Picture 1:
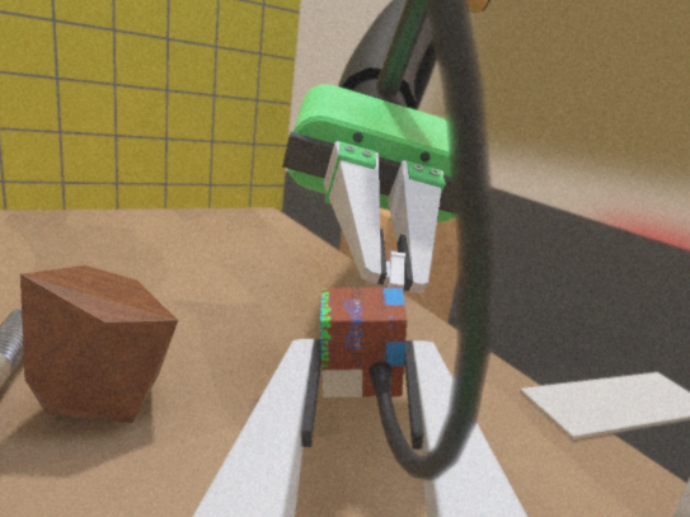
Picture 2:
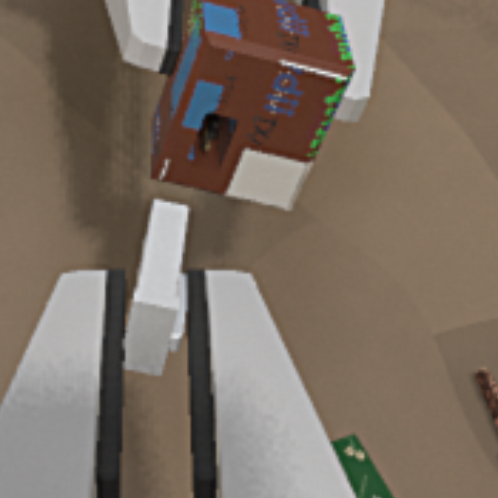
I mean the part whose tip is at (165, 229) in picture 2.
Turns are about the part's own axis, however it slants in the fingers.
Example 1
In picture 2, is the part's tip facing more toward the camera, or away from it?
Away

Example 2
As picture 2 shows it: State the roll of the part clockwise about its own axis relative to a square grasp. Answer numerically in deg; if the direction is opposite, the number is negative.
10.3

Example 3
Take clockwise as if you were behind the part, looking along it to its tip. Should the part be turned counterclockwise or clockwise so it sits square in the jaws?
Counterclockwise

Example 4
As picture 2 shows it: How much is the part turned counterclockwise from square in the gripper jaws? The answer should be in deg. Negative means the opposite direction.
-10.3
